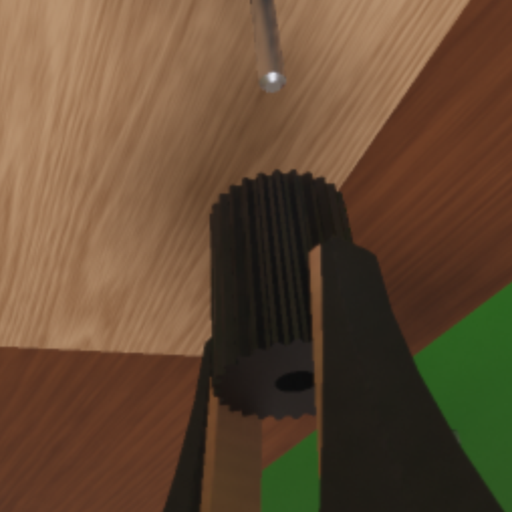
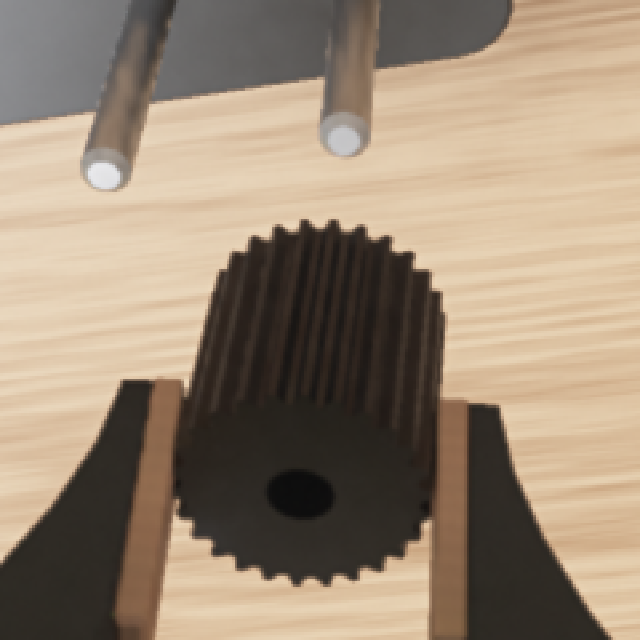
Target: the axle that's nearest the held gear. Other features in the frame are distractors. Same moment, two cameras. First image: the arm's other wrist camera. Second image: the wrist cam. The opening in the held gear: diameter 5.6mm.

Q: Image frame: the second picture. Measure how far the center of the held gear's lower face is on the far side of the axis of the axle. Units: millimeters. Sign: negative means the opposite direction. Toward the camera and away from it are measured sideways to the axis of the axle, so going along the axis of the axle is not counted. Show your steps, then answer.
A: The second picture: leading end at (328, 315), axle at (344, 141)
The first picture: leading end at (277, 213), axle at (273, 86)
Let g be the gap along the axis, d the offset away from the second picture's camera, and s the offset to the right in the second picture
s ≈ 0.0 mm
In the second picture it looks 15.5 mm out along the axis: 0.51 g + 0.86 d = 15.5
In the first picture it looks 19.0 mm out along the axis: 0.76 g - 0.42 d + 0.49 s = 19.0
Solving: g = 26.3 mm, d = 2.4 mm
So: 2.4
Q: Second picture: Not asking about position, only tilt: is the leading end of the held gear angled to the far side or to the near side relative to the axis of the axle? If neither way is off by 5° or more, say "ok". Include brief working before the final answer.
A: If it were straight, the held gear would be seen about 36° from end-on
It's seen about 38° from end-on
Its tail end leans 38 - 36 = 2° to the far side, so its leading end points to the near side
So: ok
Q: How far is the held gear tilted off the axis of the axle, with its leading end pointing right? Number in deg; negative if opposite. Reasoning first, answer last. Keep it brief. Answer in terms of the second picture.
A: Leading end at (328, 315)
20 mm back along its center line: (304, 467)
If it were straight, that would be at (315, 462)
The difference has a component of 10.6 px left
At about 12.45 px/mm, that's 10.6 / 12.45 = 0.9 mm
Its tail end leans asin(0.9 / 20) = 3° that way, so its leading end points right
So: 3
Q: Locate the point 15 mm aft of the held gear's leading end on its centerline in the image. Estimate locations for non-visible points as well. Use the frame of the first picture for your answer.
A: (289, 313)
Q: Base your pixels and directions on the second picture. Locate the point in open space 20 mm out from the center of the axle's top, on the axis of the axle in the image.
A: (334, 254)
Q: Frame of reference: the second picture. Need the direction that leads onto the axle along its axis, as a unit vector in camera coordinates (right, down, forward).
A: [-0.01, -0.64, 0.77]
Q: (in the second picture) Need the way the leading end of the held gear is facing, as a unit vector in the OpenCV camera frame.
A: [0.04, -0.66, 0.75]
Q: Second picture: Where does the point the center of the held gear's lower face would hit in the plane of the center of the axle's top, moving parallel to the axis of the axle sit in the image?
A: (342, 161)
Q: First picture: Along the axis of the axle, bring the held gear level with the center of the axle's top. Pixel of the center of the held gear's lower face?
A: (262, 82)
